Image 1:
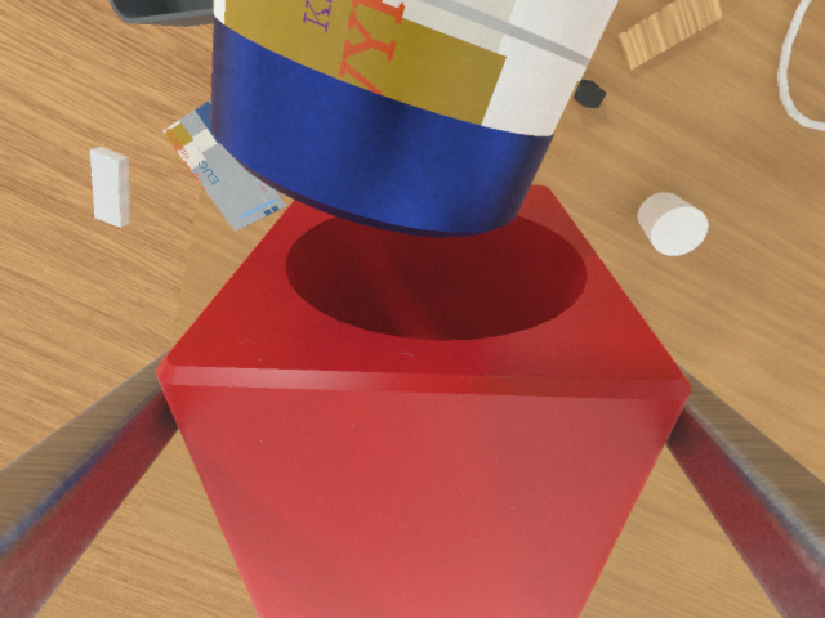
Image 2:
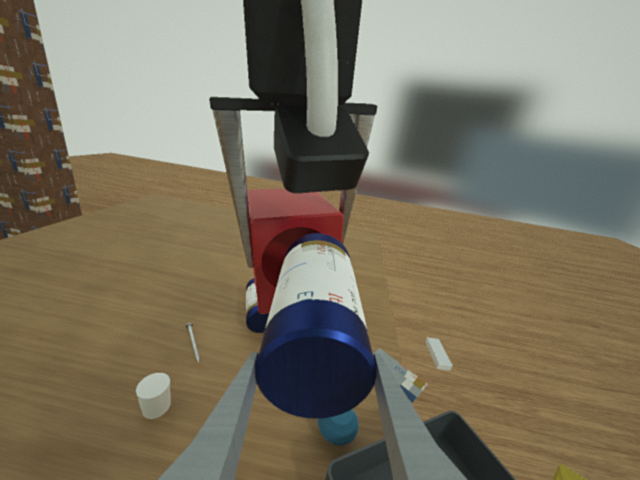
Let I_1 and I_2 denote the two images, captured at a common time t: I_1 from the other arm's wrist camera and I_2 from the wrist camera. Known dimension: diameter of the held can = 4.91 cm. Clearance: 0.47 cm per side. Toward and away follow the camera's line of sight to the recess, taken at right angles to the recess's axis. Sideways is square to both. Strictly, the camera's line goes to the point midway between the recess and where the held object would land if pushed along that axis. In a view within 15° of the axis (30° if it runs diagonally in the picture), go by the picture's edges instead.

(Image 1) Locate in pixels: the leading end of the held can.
[375, 167]
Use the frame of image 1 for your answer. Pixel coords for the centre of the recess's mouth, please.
[436, 251]
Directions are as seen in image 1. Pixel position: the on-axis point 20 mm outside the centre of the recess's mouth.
[440, 148]
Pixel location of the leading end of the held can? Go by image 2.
[317, 263]
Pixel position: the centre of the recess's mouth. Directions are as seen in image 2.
[298, 260]
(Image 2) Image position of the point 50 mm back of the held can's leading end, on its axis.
[316, 303]
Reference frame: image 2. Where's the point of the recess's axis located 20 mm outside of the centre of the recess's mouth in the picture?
[303, 273]
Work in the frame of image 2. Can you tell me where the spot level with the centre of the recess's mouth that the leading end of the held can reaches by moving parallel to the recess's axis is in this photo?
[311, 252]
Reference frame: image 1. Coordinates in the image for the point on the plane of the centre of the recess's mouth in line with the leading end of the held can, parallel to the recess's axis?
[378, 264]
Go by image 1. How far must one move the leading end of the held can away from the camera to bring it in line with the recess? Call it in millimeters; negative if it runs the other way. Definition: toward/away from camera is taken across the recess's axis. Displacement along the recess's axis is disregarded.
5.8
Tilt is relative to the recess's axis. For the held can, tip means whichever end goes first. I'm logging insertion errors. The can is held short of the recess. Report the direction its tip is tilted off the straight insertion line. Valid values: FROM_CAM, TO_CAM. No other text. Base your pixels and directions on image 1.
FROM_CAM
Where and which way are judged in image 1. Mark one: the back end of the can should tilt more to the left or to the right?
left
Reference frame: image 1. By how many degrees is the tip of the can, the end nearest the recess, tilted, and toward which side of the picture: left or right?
16° to the left
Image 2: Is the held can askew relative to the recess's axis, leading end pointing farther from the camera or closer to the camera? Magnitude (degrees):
farther, 8 degrees
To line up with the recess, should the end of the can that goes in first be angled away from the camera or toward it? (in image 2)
toward
